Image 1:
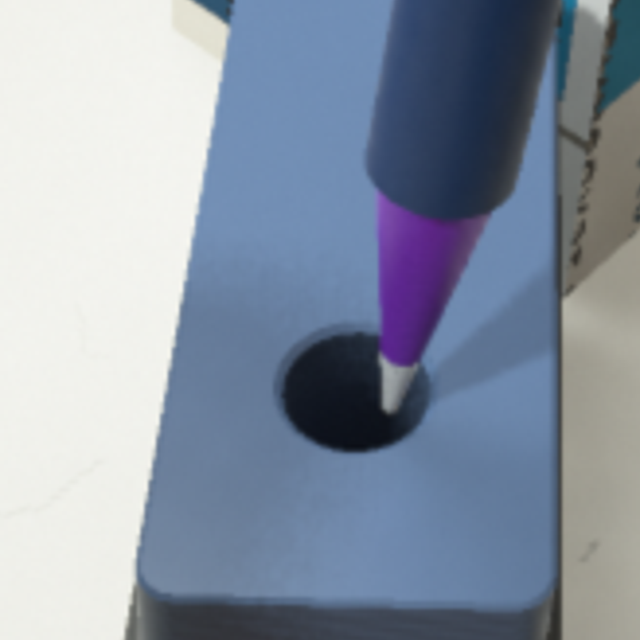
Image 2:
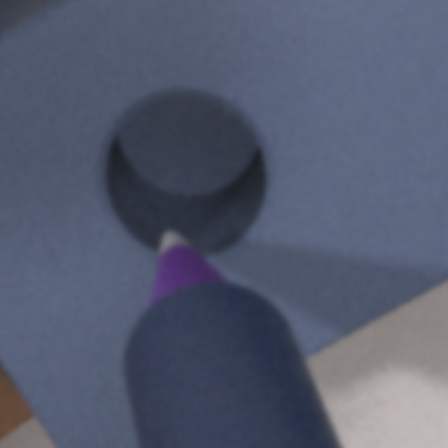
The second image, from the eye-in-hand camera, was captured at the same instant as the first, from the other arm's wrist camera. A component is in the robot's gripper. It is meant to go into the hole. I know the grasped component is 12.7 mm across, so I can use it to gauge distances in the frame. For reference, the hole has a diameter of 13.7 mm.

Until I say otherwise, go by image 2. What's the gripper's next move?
Tilt the component's rear end 6° left and 3° up in the image, pivoting on its leading end. Shift the component 1.5 mm right and 4.4 mm up in the image. Then slide it straight in.
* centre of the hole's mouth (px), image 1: (357, 386)
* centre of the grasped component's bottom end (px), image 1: (390, 406)
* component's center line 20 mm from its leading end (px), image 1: (423, 251)
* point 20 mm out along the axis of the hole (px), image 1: (365, 243)
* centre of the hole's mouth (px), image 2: (186, 181)
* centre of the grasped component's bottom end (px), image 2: (171, 238)
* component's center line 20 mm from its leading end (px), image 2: (197, 319)
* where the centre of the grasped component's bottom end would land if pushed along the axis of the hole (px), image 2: (171, 233)
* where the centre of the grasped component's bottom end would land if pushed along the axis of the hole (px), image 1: (389, 417)
